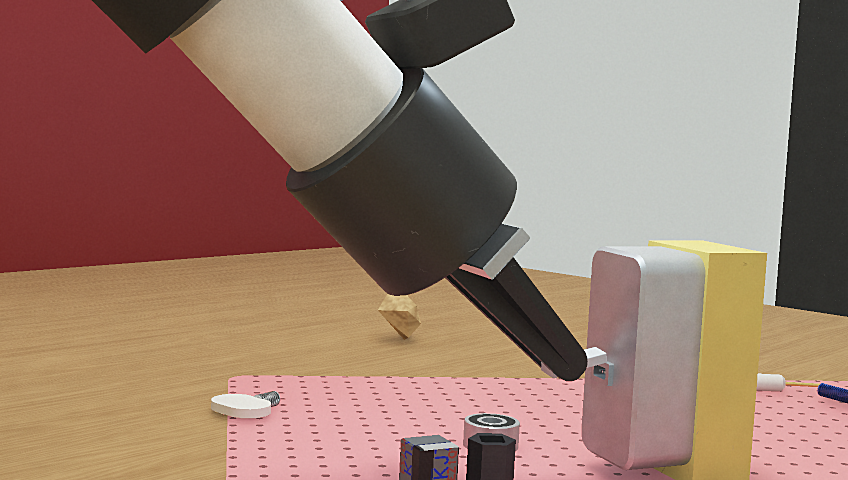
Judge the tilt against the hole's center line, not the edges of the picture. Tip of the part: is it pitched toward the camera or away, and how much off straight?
Toward, 3°

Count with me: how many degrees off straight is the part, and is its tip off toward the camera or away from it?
3 degrees, toward the camera.

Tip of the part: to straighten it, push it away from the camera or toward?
Away

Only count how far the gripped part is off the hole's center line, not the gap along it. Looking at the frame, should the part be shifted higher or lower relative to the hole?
Lower

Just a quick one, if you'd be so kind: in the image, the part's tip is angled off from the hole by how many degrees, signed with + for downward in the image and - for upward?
-11°

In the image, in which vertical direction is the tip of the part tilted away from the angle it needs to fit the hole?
Up

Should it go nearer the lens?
No
